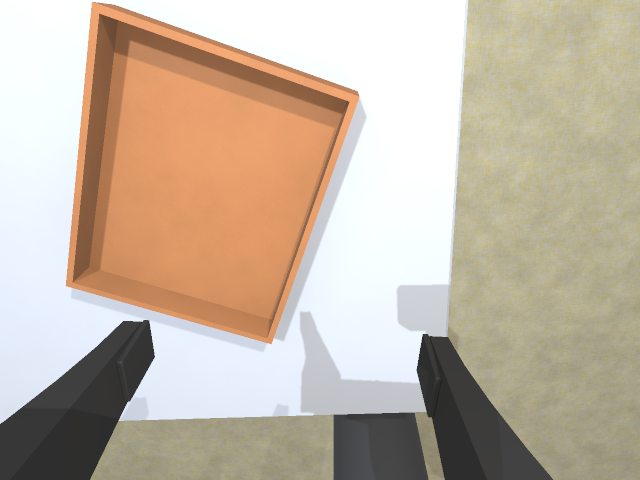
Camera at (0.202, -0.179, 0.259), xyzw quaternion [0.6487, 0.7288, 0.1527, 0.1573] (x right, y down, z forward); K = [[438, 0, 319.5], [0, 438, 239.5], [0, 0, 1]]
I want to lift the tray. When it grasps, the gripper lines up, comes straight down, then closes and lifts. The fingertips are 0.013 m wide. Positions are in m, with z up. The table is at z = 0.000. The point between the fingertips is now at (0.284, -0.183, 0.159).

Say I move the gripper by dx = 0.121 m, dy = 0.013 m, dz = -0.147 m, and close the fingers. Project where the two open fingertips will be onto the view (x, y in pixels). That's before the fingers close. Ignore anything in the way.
(258, 346) and (366, 351)

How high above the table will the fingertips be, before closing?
0.012 m

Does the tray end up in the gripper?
No

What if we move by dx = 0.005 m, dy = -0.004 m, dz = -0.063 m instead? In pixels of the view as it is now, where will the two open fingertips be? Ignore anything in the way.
(200, 254) and (382, 262)

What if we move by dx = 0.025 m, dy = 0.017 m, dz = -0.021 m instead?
(224, 362) and (440, 373)

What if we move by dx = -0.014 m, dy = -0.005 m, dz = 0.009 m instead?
(118, 313) and (419, 328)

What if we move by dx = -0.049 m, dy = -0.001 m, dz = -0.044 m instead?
(190, 135) and (423, 146)

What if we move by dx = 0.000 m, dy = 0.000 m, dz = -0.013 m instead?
(168, 312) and (411, 324)

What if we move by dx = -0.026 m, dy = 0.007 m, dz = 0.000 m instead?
(175, 263) and (467, 277)

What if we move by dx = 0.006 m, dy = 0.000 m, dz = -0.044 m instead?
(196, 278) and (396, 288)

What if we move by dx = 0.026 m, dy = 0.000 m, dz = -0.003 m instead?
(161, 396) and (400, 409)
